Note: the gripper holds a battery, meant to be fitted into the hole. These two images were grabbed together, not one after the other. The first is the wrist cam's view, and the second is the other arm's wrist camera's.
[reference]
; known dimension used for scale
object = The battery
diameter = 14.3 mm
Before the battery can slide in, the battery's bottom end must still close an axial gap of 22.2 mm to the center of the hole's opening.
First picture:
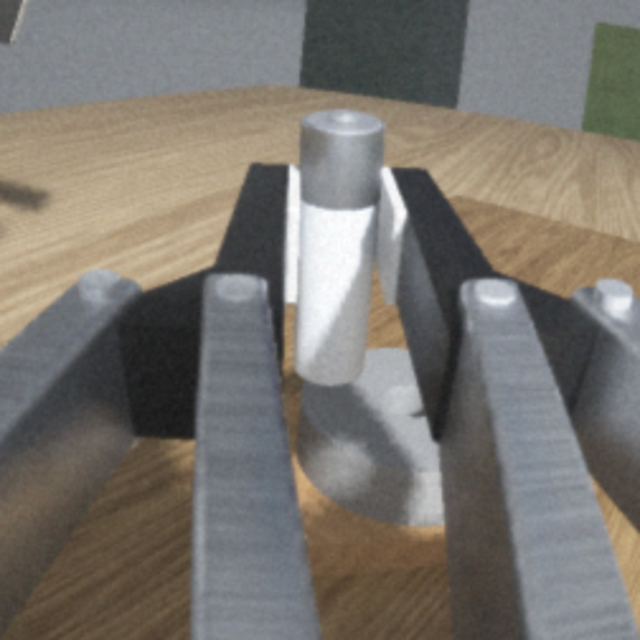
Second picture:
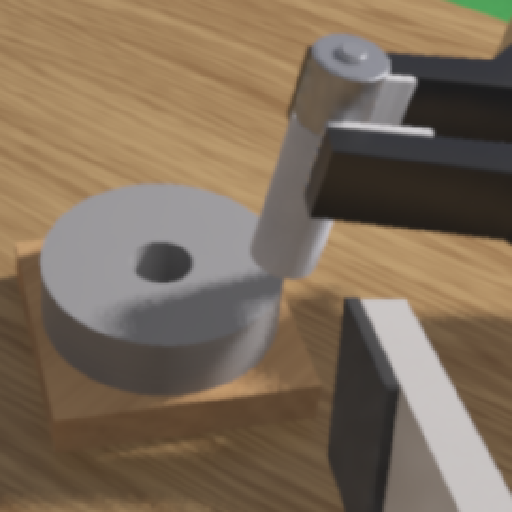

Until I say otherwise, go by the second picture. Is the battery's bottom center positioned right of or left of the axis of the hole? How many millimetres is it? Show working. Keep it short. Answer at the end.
Bottom at x=283, y=256, hole at x=161, y=262
Gap along the axis ≈ 22.2 mm
Pushed straight in, it lands at x=271, y=332
Its miss has a component of 116.7 px right
Scale that way ≈ 4.42 px/mm
Offset = 116.7 / 4.42 = 26.4 mm
Final answer: right, 26.4 mm
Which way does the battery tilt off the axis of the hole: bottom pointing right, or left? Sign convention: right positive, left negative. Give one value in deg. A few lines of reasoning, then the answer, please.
Bottom at x=283, y=256
50 mm back along its center line: x=351, y=55
If it were straight, that would be at x=313, y=45
The difference has a component of 38.2 px right
At about 5.62 px/mm, that's 38.2 / 5.62 = 6.8 mm
Its back end leans asin(6.8 / 50) = 8° that way, so its bottom points left
Final answer: -8
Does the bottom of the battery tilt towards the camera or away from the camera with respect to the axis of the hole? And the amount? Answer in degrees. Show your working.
If it were straight, the battery would be seen about 50° from end-on
It's seen about 49° from end-on
Its back end leans 50 - 49 = 1° towards the camera, so its bottom points away from the camera
Final answer: away, 1°
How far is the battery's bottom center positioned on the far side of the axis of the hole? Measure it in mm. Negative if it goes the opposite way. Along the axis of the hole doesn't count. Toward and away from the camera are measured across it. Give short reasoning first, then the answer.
The second picture: bottom at x=283, y=256, hole at x=161, y=262
The first picture: bottom at x=328, y=364, hole at x=410, y=400
Let g be the gap along the axis, d the offset away from the second picture's camera, and s the offset to the right in the second picture
s ≈ 26.4 mm
In the second picture it looks 2.6 mm out along the axis: 0.76 g + 0.65 d - 0.04 s = 2.6
In the first picture it looks -17.5 mm across the axis (right is positive): 1.0 d + 0.1 s = -17.5
Solving: g = 22.0 mm, d = -20.1 mm
Final answer: -20.1
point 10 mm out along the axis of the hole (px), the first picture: x=417, y=366
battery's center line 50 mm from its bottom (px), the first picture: x=343, y=120
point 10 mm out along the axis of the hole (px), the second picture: x=163, y=228
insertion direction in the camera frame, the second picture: [0.00, 0.71, 0.71]
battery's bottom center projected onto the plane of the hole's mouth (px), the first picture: x=317, y=451
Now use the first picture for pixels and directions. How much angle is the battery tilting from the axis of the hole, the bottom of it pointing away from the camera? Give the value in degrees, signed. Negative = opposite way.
8
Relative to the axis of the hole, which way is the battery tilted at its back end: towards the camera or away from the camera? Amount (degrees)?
towards, 8°
